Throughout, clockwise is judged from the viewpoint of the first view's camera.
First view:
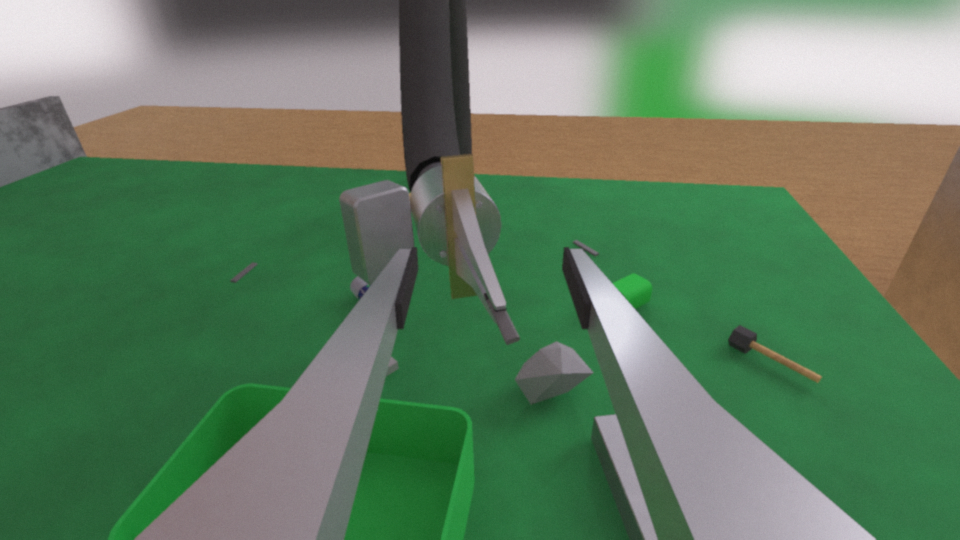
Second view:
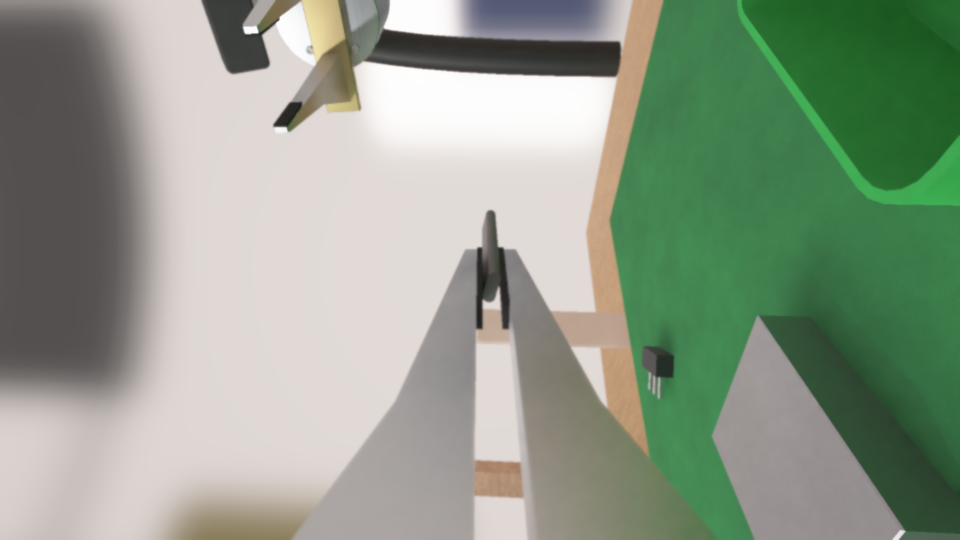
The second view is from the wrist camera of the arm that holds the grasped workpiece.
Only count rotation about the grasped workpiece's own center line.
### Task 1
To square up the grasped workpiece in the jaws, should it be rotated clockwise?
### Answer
yes
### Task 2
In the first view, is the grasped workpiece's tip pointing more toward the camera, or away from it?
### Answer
toward
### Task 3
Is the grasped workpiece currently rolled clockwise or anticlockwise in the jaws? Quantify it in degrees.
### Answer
13° anticlockwise
